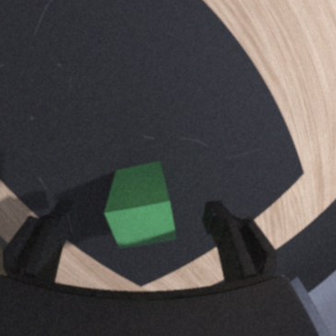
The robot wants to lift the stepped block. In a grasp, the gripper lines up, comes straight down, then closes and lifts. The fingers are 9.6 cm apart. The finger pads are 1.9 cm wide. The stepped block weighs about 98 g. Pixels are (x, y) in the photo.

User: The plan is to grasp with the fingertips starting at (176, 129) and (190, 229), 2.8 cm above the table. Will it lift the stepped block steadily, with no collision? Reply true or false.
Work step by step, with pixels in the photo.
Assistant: Way in: clear.
Between the pads: nothing. They close 0.6 cm to the side of it.
Answer: false
